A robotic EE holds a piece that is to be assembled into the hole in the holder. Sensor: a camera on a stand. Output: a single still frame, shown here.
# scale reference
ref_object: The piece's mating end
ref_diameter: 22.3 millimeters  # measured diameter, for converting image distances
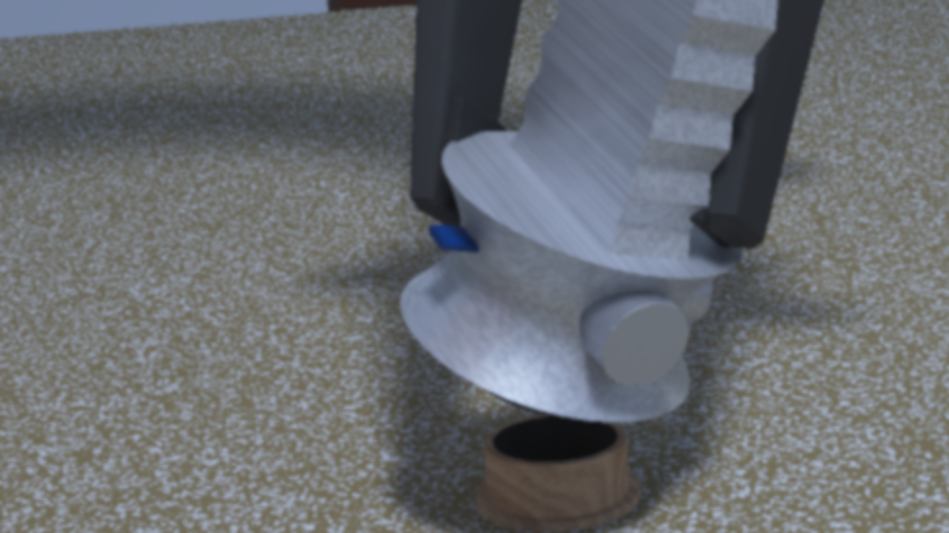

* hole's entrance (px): (555, 438)
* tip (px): (532, 381)
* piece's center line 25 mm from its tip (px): (576, 253)
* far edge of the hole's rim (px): (553, 415)
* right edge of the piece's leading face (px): (591, 396)
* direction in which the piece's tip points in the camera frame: [-0.31, 0.84, 0.43]
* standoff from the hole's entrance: 13.9 mm
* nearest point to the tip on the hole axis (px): (551, 364)
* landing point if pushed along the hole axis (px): (537, 457)
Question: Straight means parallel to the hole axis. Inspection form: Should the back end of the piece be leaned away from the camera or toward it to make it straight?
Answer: The back end should be leaned 9° away from the camera.
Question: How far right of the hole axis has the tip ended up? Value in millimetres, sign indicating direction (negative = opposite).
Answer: -3.4
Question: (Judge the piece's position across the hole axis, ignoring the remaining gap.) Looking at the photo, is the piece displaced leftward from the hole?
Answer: Yes
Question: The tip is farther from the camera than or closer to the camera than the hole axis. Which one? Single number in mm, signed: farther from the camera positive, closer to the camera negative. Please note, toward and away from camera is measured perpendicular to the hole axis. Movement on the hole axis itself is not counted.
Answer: -8.4
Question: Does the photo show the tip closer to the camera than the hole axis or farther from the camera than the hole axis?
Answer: closer
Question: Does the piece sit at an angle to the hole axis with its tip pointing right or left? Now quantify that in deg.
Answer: 20° left
